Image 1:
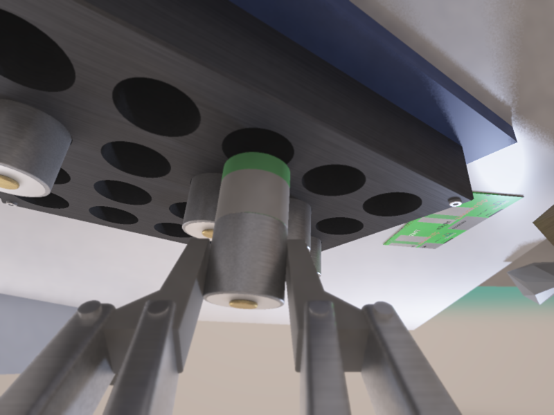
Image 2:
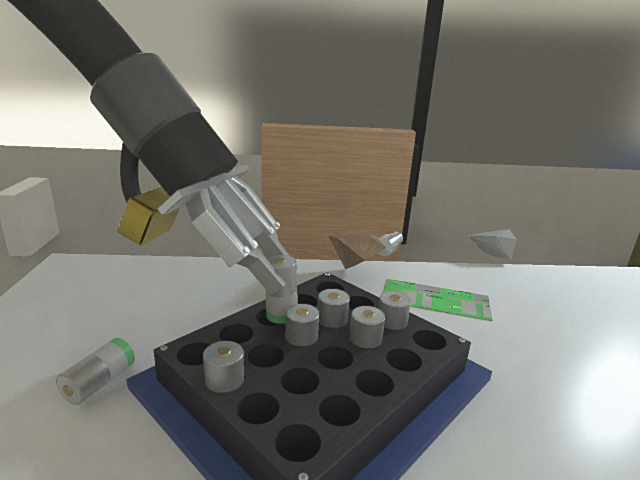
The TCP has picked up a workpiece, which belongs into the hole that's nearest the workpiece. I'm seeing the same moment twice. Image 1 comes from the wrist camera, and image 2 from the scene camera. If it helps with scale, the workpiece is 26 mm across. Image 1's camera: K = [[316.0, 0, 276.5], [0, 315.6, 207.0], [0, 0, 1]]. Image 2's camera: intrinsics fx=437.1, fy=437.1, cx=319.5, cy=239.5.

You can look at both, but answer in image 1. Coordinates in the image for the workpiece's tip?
(257, 172)
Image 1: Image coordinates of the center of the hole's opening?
(258, 151)
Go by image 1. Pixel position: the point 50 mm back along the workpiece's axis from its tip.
(243, 302)
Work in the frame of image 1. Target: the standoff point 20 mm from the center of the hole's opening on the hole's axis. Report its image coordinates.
(252, 199)
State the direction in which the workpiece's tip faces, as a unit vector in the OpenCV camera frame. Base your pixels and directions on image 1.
[0.06, -0.88, 0.47]
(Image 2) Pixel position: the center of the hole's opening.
(271, 316)
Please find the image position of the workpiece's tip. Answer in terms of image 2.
(282, 315)
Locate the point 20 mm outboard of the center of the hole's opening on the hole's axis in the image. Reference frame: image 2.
(271, 296)
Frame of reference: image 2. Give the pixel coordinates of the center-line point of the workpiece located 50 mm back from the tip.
(279, 261)
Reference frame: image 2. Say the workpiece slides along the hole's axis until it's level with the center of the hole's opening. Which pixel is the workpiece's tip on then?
(282, 318)
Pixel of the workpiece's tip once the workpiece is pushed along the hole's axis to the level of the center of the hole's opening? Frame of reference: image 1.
(257, 164)
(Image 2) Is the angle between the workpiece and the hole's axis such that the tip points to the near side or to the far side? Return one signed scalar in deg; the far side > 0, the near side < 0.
-1
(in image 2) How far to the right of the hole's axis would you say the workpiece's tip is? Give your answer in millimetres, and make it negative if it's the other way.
8.8
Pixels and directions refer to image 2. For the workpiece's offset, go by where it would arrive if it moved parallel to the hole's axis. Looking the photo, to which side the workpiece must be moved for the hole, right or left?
Left
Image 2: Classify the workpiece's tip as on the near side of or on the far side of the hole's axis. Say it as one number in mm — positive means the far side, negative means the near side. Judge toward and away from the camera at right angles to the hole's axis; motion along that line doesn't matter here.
-3.2
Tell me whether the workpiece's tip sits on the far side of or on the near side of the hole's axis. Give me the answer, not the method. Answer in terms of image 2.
Near side
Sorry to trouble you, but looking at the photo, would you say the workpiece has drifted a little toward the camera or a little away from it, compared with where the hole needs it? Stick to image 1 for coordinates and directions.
away
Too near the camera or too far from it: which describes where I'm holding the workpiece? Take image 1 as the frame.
Too far from it.
